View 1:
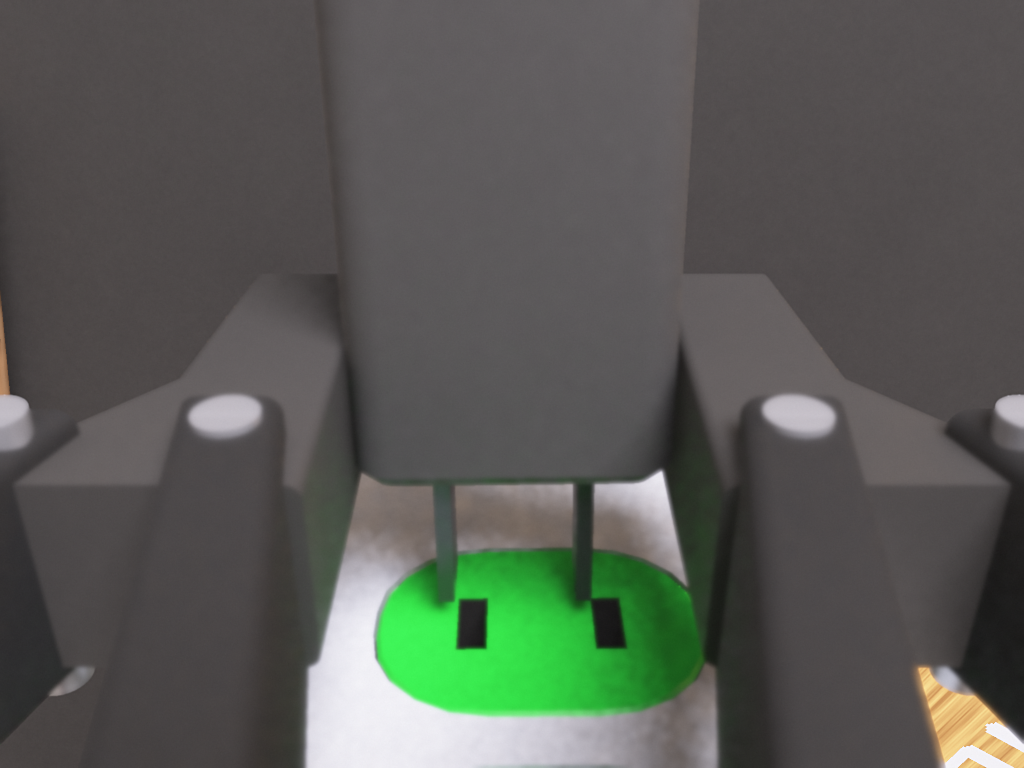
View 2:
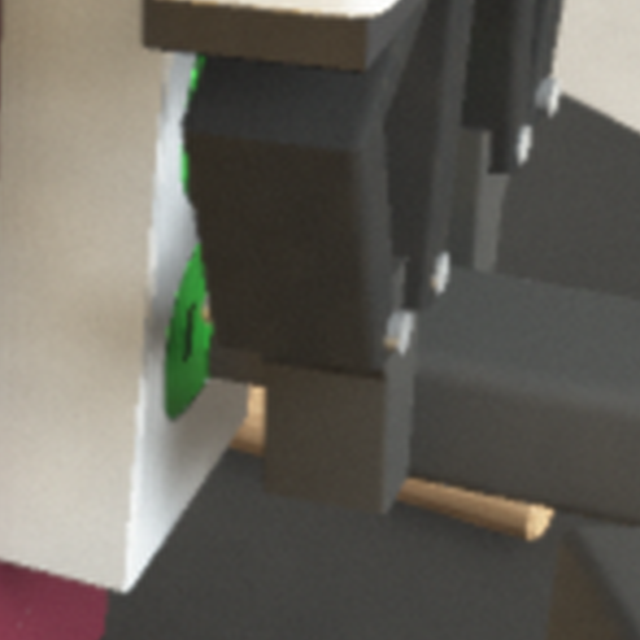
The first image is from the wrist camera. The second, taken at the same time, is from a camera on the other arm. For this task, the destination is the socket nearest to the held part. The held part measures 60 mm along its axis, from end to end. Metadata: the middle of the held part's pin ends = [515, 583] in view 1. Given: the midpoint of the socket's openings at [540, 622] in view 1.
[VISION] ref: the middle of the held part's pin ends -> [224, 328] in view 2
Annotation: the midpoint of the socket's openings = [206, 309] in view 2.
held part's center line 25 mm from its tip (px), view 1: [511, 345]
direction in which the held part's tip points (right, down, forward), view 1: [0.01, 0.90, 0.44]
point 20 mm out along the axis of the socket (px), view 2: [358, 343]
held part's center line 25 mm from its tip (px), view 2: [415, 367]
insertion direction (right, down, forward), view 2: [-0.90, -0.27, 0.34]
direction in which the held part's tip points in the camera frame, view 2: [-0.91, -0.26, 0.34]
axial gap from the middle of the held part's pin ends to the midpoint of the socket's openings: 1.9 mm
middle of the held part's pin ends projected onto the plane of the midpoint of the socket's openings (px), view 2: [210, 325]
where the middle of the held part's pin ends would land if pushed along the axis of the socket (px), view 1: [515, 600]
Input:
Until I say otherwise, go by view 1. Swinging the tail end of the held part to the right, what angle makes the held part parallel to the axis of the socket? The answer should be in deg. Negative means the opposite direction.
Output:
1
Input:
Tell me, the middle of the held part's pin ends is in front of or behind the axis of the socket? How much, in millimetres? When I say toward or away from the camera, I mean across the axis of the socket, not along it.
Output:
3.4 mm behind
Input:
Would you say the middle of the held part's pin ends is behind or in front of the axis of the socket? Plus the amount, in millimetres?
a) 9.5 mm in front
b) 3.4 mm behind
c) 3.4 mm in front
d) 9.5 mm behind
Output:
b
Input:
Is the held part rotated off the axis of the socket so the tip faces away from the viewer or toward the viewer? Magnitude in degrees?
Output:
1° away
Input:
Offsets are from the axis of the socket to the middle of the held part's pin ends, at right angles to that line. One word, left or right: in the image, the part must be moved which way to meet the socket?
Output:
right
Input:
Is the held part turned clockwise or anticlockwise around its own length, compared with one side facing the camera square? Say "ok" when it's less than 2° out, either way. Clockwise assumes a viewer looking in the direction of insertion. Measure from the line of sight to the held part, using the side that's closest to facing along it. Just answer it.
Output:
ok
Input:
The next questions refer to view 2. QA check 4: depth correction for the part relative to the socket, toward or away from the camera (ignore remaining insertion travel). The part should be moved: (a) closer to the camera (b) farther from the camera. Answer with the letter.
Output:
a
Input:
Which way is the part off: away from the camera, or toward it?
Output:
away
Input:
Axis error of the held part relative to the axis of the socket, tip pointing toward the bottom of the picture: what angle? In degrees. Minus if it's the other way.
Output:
1
